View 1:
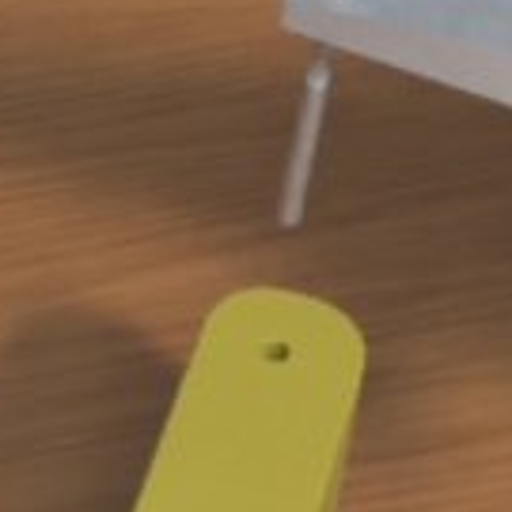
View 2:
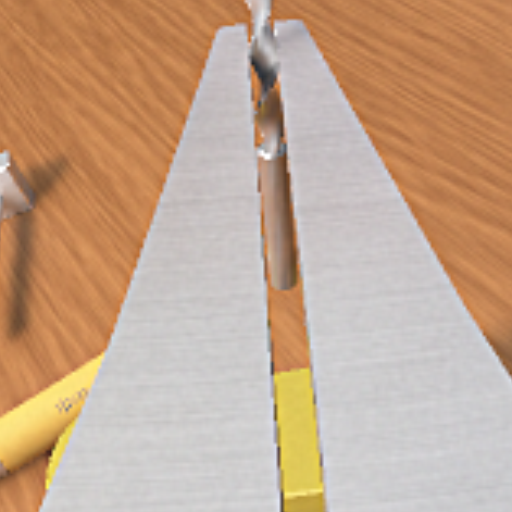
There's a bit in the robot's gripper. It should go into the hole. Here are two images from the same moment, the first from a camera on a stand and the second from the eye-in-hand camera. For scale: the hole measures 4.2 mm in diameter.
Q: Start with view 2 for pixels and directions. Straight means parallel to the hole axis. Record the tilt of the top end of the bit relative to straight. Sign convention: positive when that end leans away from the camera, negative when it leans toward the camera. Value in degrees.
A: -7°

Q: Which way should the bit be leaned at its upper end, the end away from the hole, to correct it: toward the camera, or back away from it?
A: Back away from it

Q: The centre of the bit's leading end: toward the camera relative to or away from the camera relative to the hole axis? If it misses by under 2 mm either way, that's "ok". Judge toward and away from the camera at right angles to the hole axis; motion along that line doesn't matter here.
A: ok

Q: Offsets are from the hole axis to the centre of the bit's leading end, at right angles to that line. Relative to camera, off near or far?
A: Far

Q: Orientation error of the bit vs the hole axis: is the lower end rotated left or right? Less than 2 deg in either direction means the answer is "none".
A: Left

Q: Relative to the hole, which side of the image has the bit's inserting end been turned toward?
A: Left

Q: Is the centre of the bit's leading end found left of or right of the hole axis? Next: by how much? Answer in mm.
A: 0.0 mm
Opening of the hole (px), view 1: (274, 349)
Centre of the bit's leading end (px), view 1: (286, 220)
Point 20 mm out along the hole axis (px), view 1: (291, 252)
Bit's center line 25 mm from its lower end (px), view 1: (320, 63)
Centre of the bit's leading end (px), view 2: (284, 283)
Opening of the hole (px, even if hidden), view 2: (351, 414)
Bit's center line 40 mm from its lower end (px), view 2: (260, 19)
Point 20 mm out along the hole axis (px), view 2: (304, 322)
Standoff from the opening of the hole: 26.4 mm
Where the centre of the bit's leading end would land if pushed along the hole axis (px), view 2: (348, 408)
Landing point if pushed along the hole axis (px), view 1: (264, 350)

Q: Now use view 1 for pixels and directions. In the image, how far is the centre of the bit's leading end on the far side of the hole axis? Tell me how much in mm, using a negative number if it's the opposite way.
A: -0.4
